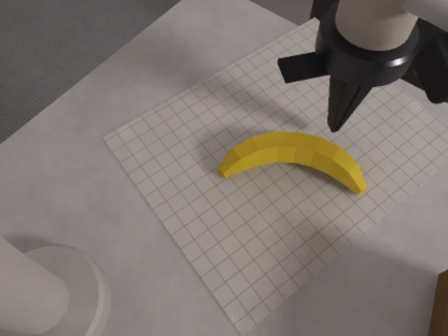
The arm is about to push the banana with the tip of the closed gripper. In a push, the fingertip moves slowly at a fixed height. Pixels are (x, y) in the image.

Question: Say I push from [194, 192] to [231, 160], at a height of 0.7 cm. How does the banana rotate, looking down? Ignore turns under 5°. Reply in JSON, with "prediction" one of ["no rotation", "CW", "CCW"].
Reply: {"prediction": "CW"}
